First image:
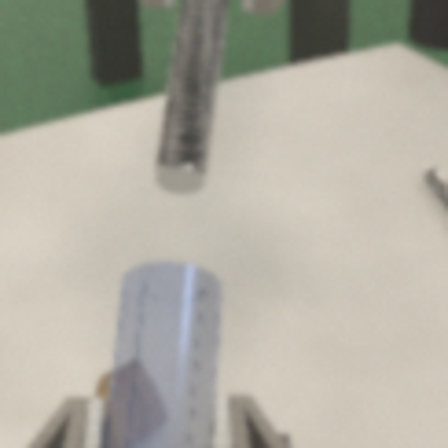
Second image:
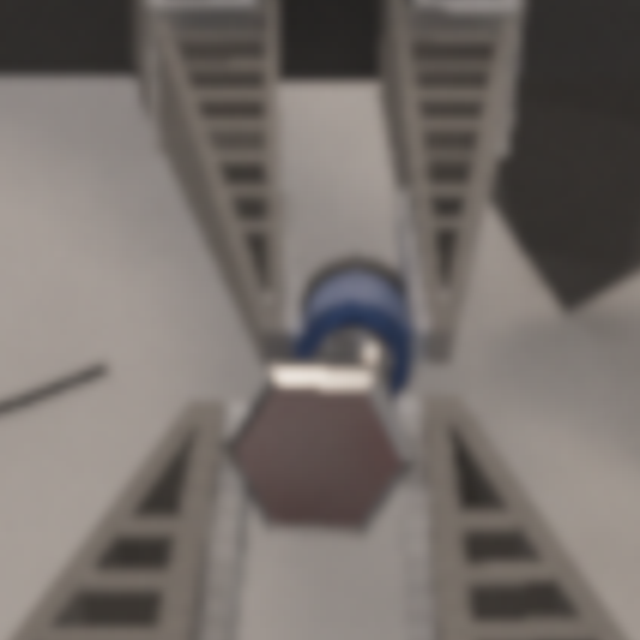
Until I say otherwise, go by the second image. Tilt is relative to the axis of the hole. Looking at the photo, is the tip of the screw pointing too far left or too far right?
It's pointing too far right.
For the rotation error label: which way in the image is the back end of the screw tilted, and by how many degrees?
Left, 2°
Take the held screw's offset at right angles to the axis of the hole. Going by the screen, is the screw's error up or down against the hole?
The error is up on the screen.
